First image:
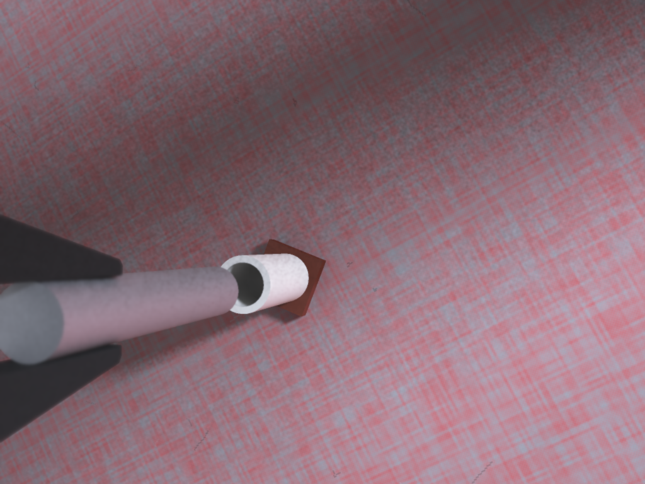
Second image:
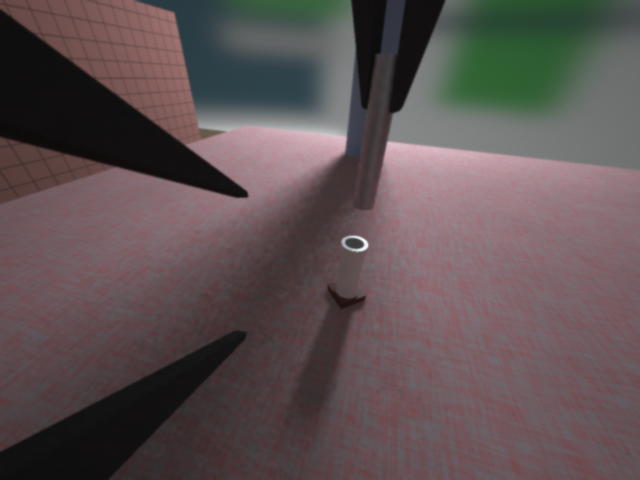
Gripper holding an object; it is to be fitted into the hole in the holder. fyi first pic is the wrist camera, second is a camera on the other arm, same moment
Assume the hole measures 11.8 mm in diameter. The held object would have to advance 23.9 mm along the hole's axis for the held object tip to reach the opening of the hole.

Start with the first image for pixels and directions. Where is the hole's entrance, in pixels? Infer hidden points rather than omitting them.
(242, 284)
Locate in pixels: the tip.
(215, 290)
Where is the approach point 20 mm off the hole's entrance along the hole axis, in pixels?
(212, 289)
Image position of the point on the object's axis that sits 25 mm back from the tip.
(164, 299)
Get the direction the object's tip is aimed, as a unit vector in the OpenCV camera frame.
[0.23, 0.01, 0.97]
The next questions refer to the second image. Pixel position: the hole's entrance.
(354, 243)
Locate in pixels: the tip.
(363, 205)
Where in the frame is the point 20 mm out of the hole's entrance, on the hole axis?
(359, 213)
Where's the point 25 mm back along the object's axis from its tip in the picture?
(371, 158)
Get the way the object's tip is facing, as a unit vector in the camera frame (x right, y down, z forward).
[-0.06, 0.82, 0.57]
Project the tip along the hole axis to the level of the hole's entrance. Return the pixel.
(357, 241)
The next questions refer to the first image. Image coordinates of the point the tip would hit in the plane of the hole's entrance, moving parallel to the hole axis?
(250, 284)
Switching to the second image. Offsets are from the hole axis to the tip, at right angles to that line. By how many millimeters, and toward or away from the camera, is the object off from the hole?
2 mm away from the camera.
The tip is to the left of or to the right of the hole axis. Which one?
right
